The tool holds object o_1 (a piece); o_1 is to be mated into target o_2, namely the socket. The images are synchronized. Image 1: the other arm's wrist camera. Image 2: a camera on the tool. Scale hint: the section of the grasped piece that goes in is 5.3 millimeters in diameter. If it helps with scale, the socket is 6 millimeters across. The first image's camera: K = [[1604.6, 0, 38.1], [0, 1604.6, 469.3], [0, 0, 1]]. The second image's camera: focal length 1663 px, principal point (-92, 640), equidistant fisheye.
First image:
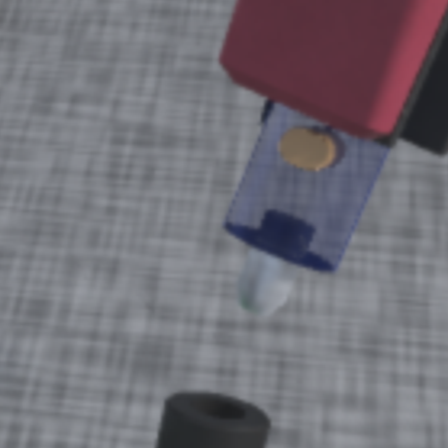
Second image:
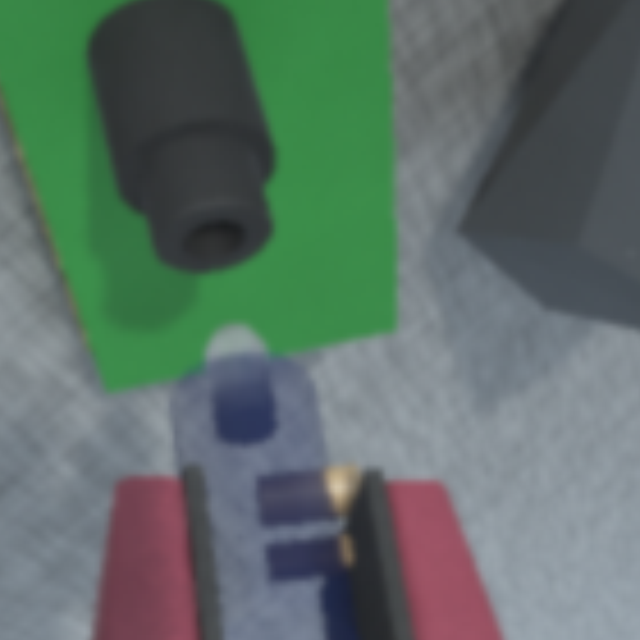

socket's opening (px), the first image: (218, 408)
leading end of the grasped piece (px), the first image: (253, 309)
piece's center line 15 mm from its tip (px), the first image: (312, 169)
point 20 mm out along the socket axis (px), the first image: (259, 220)
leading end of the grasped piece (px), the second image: (232, 337)
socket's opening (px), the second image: (214, 240)
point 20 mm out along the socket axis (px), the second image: (262, 434)
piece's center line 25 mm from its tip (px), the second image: (269, 583)
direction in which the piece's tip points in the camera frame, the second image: [0.00, -0.86, 0.52]
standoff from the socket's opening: 11 mm
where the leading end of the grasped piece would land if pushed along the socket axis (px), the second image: (207, 234)
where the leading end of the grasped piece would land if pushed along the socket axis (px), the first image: (230, 410)
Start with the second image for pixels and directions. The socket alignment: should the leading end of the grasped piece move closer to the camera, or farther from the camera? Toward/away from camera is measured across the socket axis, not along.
farther
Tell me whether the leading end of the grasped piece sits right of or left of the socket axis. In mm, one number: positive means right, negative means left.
0
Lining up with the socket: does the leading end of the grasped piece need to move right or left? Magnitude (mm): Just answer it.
0 mm
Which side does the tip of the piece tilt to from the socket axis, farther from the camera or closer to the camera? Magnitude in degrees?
farther, 10°
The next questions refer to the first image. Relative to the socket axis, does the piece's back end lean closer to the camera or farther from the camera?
farther
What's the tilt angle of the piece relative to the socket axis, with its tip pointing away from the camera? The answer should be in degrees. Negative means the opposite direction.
-2
